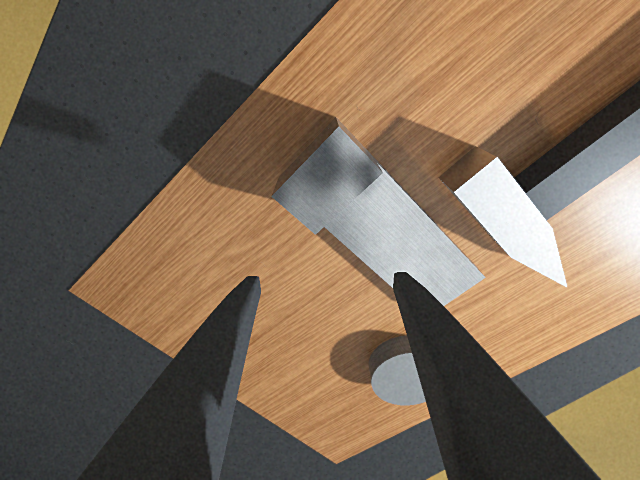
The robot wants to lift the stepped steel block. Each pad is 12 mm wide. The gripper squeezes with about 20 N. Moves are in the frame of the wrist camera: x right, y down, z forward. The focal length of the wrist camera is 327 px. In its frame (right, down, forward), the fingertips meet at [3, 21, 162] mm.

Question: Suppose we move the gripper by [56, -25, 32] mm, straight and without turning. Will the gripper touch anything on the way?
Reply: No

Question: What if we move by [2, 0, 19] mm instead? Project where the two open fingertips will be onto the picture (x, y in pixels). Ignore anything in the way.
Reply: [269, 279] and [388, 276]

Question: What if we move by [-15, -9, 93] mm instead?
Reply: [262, 256] and [346, 254]
